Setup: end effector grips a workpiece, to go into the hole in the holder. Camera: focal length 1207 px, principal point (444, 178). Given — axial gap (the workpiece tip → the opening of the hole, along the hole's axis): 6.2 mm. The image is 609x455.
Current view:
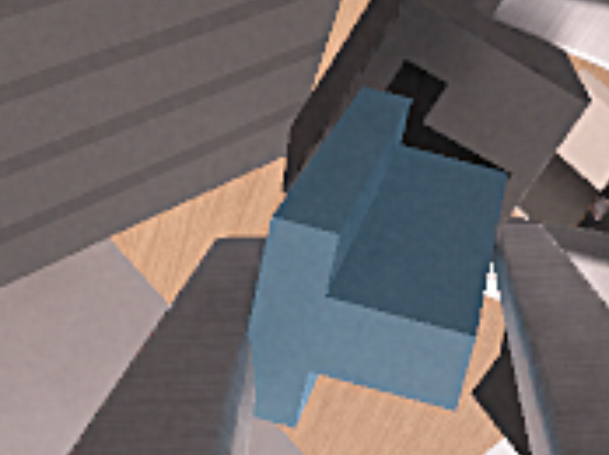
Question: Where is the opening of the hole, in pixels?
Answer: (430, 161)

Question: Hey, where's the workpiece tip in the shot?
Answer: (423, 181)

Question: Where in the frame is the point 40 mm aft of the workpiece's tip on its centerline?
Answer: (373, 308)

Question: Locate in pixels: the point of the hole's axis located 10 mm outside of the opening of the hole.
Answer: (434, 191)

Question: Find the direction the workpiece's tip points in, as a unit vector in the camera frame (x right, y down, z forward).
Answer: [0.11, -0.32, 0.94]

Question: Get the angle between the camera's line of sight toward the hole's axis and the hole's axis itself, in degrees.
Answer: 23°

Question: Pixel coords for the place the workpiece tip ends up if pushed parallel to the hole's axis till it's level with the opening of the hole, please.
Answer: (421, 162)

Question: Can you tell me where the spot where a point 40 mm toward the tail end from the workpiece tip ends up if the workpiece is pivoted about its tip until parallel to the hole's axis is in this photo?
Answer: (443, 338)

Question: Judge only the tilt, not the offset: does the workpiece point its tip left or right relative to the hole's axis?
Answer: right

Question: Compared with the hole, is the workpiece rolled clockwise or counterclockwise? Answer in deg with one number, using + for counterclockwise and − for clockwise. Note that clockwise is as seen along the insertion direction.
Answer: 19

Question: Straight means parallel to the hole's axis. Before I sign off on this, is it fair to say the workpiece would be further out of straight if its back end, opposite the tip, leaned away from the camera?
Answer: No
